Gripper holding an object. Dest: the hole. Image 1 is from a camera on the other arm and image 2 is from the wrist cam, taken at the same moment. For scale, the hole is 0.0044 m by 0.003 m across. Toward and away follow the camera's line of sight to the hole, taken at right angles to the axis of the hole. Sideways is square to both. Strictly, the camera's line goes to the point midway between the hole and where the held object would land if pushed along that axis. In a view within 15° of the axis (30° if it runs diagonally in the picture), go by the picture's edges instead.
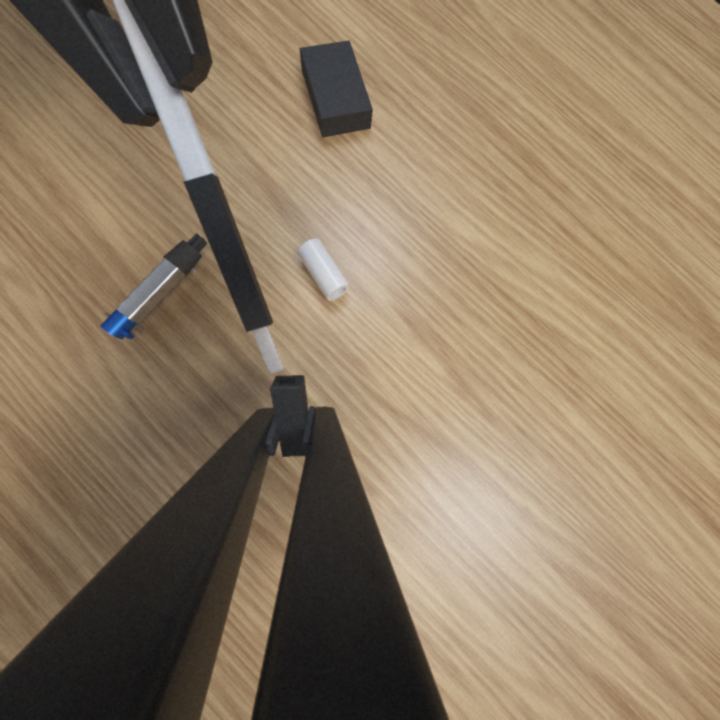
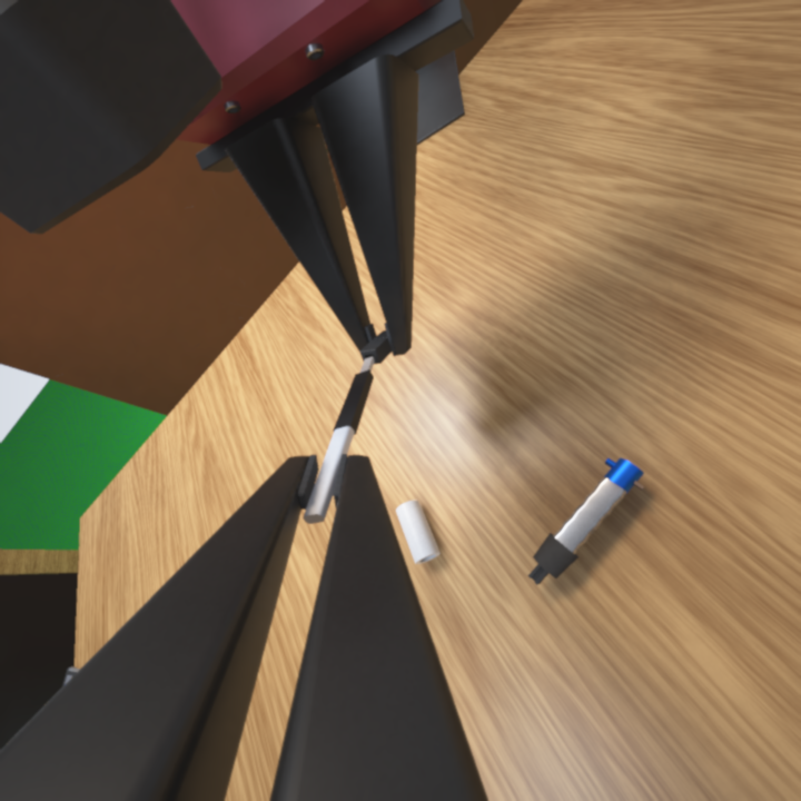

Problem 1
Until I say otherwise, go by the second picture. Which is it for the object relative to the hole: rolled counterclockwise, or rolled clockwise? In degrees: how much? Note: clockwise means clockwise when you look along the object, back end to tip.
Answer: Can't tell exactly from this view: probably between 19.0° clockwise and 9.0° counterclockwise. A closer look or another angle would help.

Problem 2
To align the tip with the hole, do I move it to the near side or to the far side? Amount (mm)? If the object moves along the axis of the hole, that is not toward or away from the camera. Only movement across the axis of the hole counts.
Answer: 2.0 mm to the far side

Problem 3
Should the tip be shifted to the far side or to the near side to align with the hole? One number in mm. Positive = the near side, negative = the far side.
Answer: -2.0

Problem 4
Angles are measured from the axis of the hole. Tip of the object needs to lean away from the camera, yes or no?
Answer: No

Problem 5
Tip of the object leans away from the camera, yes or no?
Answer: Yes

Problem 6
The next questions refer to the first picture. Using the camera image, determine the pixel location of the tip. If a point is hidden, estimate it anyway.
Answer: (277, 370)

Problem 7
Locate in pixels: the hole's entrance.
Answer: (287, 380)

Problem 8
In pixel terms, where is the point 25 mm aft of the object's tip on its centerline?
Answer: (238, 273)

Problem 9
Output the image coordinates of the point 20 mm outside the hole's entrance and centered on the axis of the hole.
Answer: (276, 307)

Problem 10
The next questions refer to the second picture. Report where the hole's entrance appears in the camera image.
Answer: (369, 357)

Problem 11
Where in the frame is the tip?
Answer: (370, 360)

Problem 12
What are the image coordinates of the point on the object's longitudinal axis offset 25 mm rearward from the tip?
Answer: (357, 395)

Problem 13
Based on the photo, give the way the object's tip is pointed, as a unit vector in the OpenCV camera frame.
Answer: [0.10, -0.61, 0.79]

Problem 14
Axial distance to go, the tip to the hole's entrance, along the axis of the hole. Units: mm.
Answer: 3.3 mm

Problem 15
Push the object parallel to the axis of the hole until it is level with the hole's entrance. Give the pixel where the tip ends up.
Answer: (373, 356)

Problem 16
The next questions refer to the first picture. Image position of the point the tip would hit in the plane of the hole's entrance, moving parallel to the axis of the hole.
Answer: (279, 381)
